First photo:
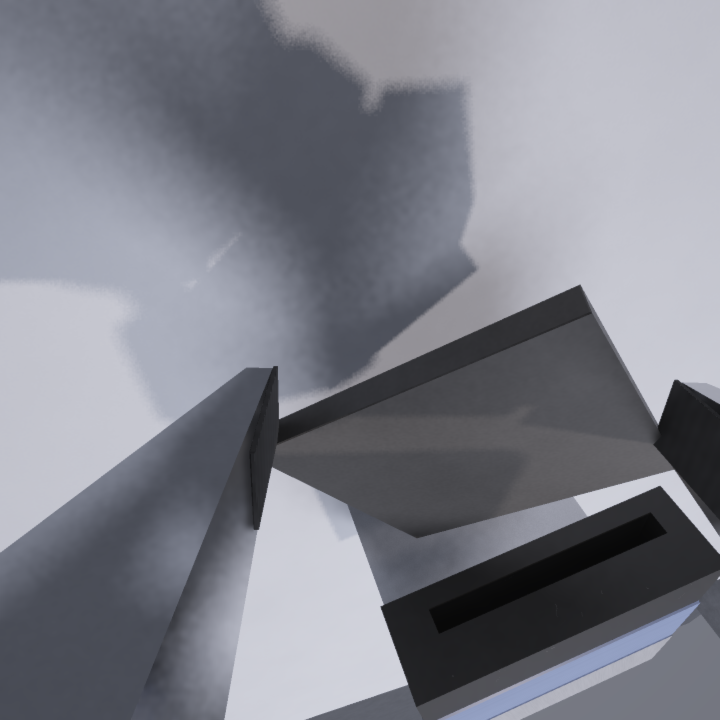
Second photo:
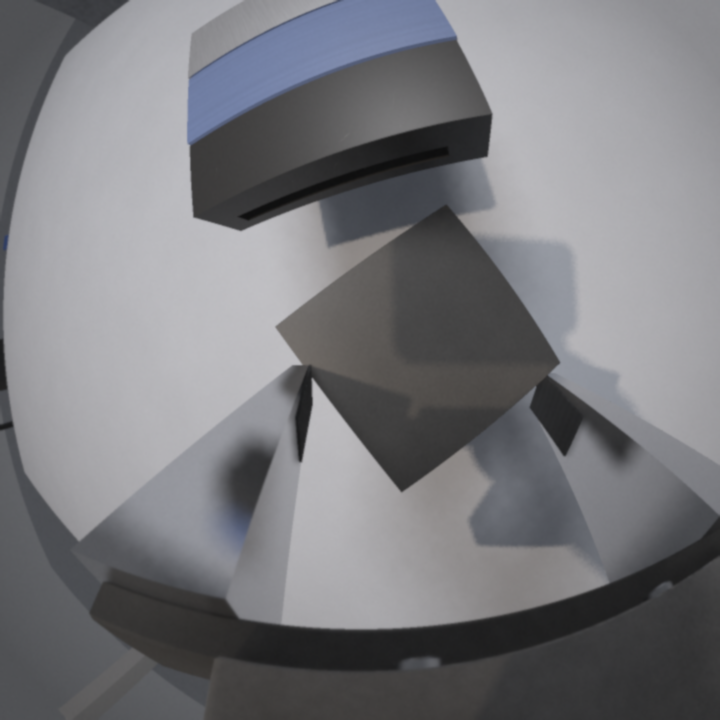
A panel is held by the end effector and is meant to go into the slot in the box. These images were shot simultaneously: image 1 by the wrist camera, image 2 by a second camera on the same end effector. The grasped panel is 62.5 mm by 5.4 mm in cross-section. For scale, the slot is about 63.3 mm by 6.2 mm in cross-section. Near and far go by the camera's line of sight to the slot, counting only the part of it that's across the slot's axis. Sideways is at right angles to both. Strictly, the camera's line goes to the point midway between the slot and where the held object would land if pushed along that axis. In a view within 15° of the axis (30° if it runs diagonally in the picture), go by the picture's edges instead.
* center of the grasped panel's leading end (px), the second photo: (363, 262)
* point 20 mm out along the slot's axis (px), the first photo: (555, 538)
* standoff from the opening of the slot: 23 mm
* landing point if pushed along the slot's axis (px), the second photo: (348, 193)
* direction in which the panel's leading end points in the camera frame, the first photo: [0.59, 0.47, 0.65]
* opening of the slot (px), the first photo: (548, 570)
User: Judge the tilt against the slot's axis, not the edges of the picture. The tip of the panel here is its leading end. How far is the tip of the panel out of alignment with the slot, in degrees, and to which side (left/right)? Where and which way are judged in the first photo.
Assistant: 22 degrees, right
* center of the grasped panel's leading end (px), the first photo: (530, 496)
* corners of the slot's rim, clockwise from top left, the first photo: (428, 608), (650, 512), (667, 533), (438, 634)
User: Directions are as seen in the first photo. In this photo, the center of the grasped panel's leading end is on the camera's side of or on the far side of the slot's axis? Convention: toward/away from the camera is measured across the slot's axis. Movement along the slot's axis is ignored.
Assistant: far side
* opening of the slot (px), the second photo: (335, 182)
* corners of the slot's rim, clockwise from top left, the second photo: (236, 216), (448, 146), (449, 156), (248, 220)
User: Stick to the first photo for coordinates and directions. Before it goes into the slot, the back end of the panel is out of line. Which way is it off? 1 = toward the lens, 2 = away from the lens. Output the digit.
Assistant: 1
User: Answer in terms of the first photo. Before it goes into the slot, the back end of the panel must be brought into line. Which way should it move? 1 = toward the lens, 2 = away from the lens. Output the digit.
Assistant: 2
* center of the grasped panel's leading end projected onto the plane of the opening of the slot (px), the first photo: (526, 536)
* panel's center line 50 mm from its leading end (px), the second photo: (466, 400)
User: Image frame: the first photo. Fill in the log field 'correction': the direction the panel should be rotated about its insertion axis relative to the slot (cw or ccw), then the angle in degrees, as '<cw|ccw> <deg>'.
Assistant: ccw 19
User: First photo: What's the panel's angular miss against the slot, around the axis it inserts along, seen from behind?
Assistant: 19 degrees clockwise
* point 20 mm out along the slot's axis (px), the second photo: (349, 248)
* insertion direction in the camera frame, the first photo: [0.19, 0.66, 0.73]
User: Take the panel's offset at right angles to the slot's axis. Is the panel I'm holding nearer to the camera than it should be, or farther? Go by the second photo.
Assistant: It's farther than it should be.
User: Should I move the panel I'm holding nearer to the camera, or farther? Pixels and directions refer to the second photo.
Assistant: I should move it nearer.
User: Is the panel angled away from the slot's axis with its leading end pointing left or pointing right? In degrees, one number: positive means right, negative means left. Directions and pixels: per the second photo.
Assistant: -26
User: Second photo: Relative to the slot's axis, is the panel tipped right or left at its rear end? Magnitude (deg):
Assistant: right, 26 degrees
